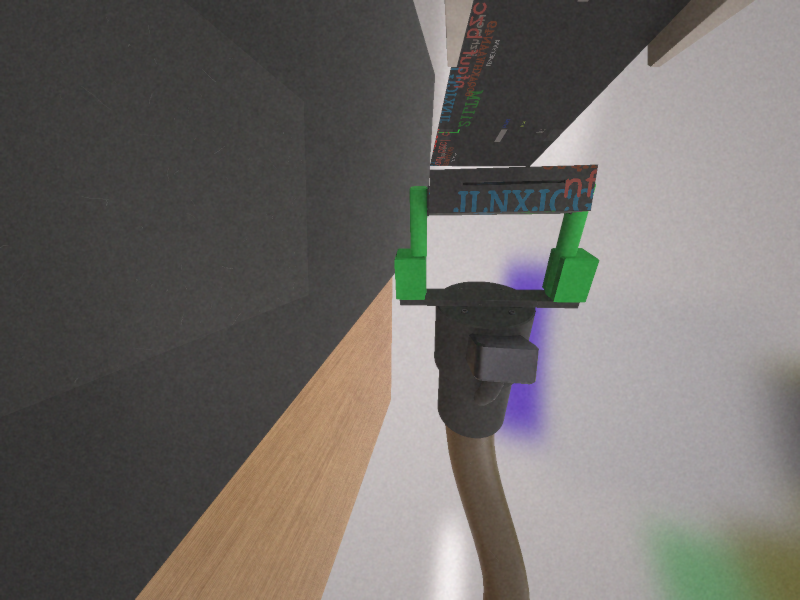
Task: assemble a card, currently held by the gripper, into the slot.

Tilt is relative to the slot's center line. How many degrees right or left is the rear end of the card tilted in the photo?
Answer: 5.3° right.

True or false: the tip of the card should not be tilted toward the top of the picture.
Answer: False

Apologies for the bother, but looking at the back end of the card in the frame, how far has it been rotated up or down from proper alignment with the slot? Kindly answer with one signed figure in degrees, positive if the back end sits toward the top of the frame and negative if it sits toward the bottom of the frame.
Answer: +14.8°

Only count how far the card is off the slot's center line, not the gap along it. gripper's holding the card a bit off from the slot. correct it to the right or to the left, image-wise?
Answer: to the right

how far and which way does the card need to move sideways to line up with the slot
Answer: 19 mm right

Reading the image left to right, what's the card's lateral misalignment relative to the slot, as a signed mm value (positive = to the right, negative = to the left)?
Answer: -19 mm

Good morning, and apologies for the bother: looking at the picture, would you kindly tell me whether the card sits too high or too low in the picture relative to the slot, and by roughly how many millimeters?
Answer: Too high, by 8 mm

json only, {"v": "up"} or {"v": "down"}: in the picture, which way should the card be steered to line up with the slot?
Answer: {"v": "down"}
